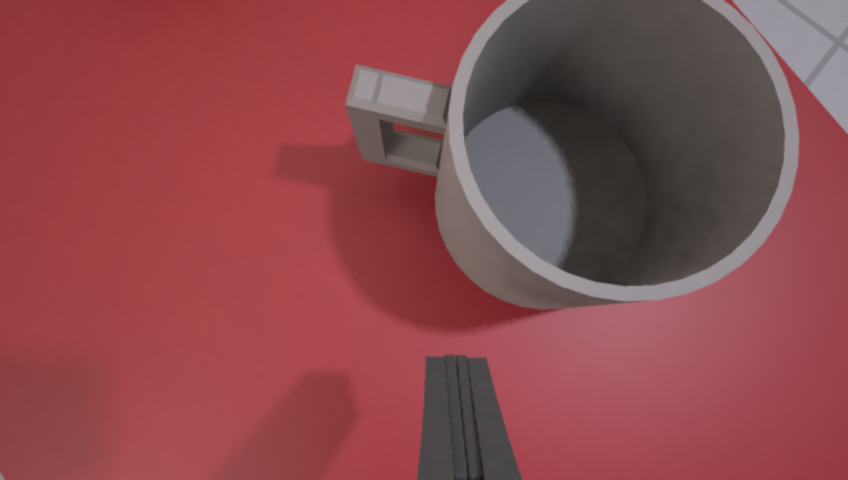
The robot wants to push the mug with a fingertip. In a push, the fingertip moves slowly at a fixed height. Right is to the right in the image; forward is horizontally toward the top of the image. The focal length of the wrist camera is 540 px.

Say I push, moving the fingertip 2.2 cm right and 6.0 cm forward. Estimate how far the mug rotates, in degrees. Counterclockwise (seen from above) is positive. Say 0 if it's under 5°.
-12

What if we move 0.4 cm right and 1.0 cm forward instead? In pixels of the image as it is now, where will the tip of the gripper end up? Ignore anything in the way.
(468, 341)

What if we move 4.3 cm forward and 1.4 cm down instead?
(448, 217)
